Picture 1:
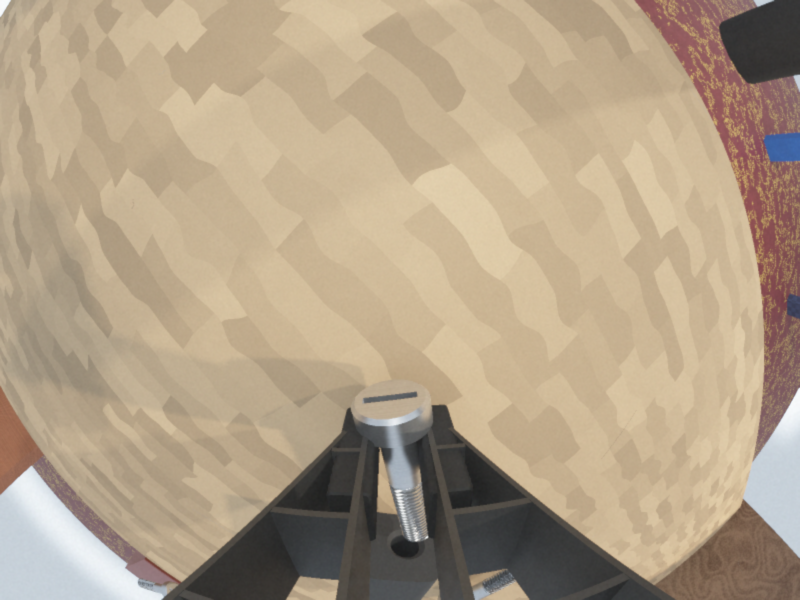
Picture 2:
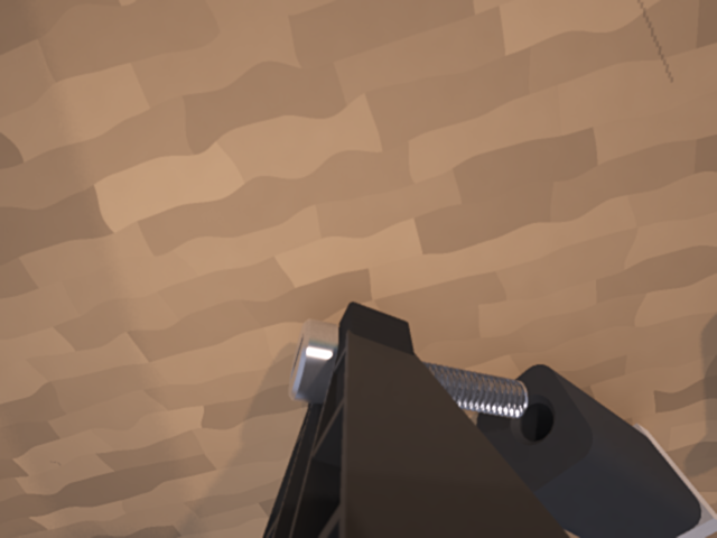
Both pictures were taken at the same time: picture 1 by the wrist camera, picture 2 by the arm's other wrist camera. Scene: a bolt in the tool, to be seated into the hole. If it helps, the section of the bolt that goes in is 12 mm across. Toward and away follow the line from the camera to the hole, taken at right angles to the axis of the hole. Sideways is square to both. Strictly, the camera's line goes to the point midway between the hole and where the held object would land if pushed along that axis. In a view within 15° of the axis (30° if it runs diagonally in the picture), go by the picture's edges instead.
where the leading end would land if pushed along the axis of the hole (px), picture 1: (411, 542)
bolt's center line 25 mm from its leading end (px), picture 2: (443, 385)
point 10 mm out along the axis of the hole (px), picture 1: (411, 532)
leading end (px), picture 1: (416, 531)
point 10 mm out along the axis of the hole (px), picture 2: (510, 405)
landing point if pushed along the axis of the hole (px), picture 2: (535, 411)
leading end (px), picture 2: (517, 399)
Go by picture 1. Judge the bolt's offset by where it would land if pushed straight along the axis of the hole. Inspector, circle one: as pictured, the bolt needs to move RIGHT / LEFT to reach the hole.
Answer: Left
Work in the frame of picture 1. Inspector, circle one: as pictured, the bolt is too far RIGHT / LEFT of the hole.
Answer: Right
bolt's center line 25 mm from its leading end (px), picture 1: (409, 496)
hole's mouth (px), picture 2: (531, 419)
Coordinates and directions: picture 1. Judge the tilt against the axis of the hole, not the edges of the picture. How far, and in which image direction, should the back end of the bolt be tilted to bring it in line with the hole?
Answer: 19° to the right
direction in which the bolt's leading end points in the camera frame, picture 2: [0.95, 0.23, 0.19]
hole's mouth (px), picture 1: (406, 543)
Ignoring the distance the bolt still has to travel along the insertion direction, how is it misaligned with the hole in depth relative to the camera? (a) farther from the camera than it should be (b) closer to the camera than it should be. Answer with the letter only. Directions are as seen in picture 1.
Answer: a
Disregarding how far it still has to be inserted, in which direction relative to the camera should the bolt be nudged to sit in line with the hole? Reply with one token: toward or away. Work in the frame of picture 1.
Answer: toward
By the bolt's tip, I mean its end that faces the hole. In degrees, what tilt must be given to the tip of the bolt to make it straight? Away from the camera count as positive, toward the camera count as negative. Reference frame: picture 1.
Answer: -10°
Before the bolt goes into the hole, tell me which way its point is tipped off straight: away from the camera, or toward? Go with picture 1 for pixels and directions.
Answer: Away
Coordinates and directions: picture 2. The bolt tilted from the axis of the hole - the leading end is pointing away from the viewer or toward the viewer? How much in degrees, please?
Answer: toward, 8°
